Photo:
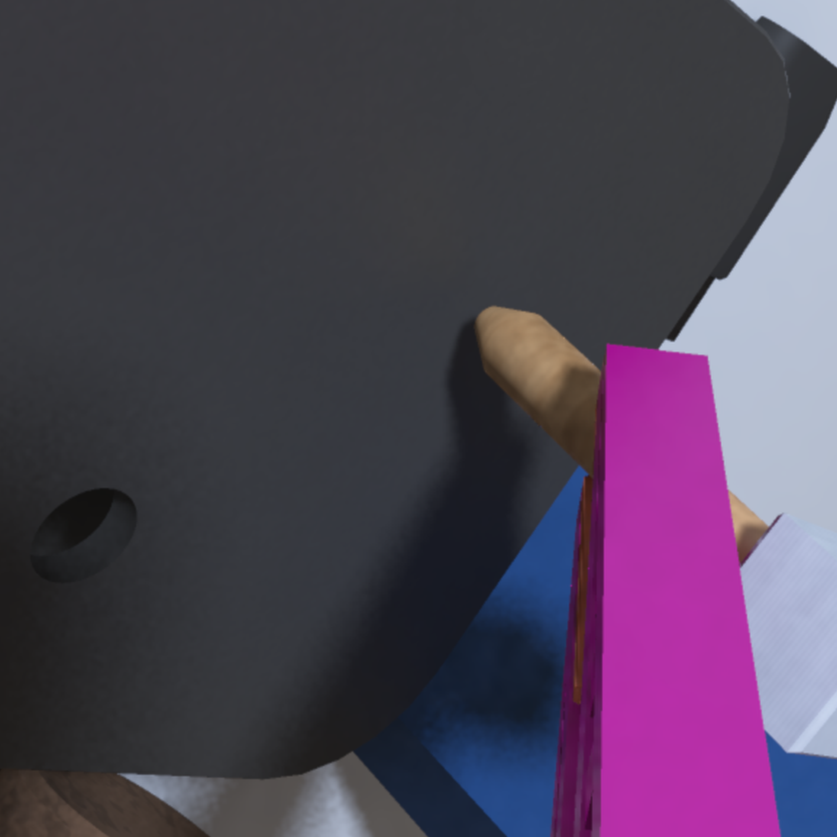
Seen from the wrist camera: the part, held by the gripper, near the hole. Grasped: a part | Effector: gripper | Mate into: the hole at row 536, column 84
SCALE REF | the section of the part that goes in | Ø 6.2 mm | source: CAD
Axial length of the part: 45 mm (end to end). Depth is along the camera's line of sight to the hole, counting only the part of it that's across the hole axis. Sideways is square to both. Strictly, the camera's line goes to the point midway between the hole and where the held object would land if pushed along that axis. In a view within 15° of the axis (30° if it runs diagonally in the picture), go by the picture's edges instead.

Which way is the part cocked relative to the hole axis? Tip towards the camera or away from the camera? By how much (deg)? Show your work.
Tip at (488, 320)
30 mm back along its center line: (734, 555)
If it were straight, that would be at (753, 540)
The difference has a component of 2.7 px towards the camera
At about 6.61 px/mm, that's 2.7 / 6.61 = 0.4 mm
Its back end leans asin(0.4 / 30) = 1° that way, so its tip points away from the camera
=> 1° away
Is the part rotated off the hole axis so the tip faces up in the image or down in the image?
Up
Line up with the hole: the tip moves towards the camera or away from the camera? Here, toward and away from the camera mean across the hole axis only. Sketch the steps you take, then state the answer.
Tip at (488, 320), hole at (84, 536)
Gap along the axis ≈ 2.9 mm
Pushed straight in, it lands at (466, 302)
Its miss has a component of 101.6 px away from the camera
Scale that way ≈ 8.53 px/mm
Offset = 101.6 / 8.53 = 11.9 mm
=> Towards
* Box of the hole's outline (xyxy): [30, 488, 137, 583]
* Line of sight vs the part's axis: 51°
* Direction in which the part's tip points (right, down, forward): [-0.59, -0.57, 0.57]
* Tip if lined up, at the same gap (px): (104, 559)
